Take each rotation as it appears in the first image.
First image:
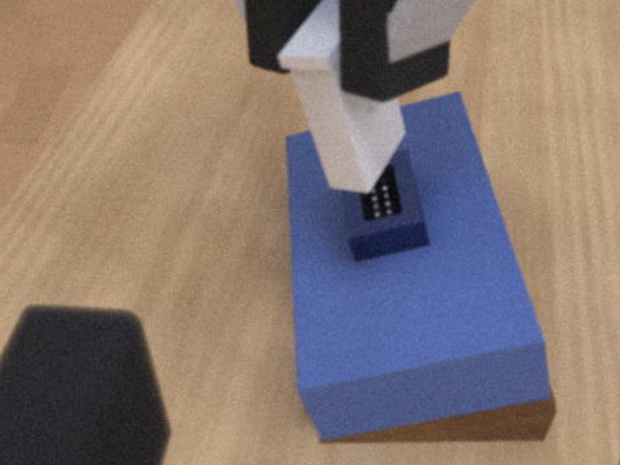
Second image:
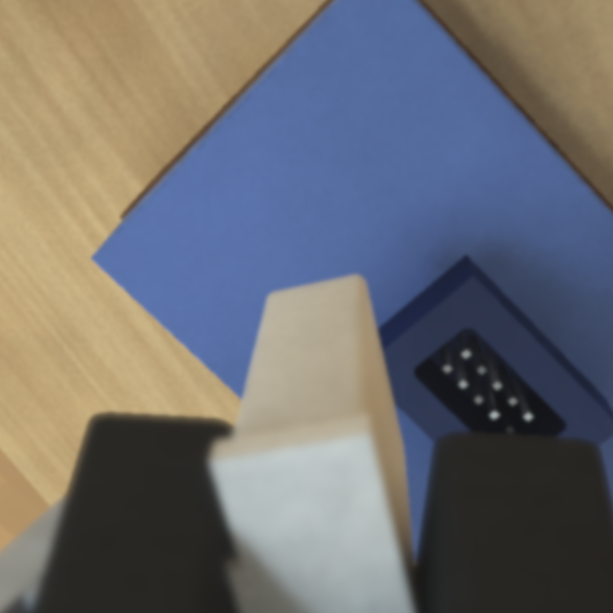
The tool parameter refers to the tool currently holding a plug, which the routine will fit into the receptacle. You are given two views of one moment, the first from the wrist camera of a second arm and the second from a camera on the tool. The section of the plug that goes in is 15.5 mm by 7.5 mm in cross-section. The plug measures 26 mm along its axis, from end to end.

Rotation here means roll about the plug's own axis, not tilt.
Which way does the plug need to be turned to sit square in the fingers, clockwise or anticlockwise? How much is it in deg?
clockwise, 14.9°
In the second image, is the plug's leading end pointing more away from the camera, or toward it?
away
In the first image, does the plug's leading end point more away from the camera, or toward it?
away
